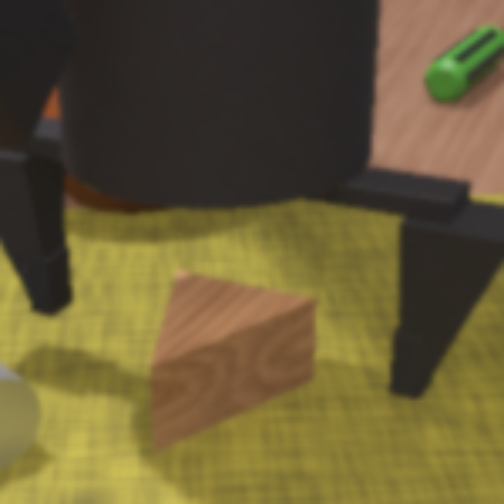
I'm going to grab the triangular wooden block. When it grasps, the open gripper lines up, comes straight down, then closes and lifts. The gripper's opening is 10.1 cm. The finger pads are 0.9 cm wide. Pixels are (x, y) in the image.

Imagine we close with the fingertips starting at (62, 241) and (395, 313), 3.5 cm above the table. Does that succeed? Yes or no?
No
